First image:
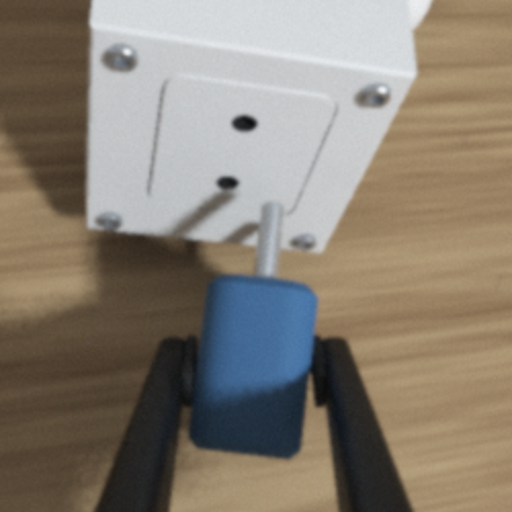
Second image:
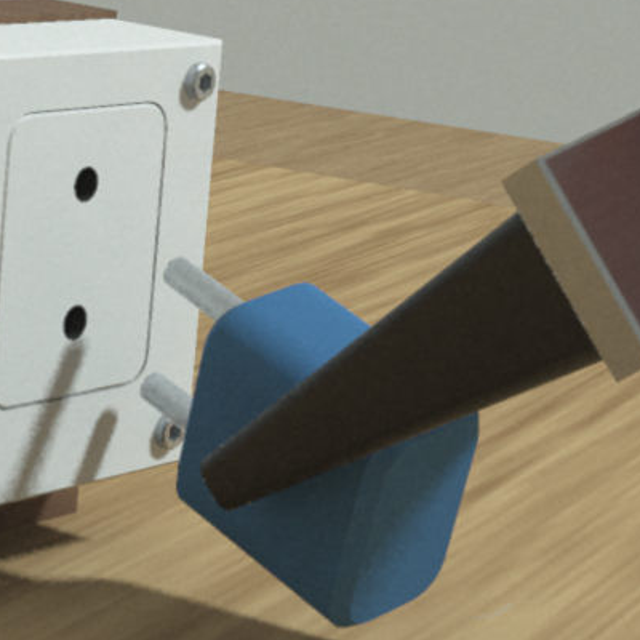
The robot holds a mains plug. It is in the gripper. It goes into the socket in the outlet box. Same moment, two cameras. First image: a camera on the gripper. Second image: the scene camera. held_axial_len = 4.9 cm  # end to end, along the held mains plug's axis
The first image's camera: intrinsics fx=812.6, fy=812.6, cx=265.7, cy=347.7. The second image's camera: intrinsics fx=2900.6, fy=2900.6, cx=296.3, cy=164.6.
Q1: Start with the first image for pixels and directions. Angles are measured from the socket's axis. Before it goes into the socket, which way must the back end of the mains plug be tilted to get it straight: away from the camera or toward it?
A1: The back end must be tilted 17° toward the camera.
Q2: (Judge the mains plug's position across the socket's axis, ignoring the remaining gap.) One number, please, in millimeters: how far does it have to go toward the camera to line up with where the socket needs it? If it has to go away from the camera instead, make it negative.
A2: +12 mm
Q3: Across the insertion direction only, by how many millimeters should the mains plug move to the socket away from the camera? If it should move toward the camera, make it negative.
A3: -12 mm
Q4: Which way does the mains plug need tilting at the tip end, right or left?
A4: Left
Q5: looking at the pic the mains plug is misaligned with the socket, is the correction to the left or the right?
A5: to the left
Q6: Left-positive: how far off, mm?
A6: -8 mm
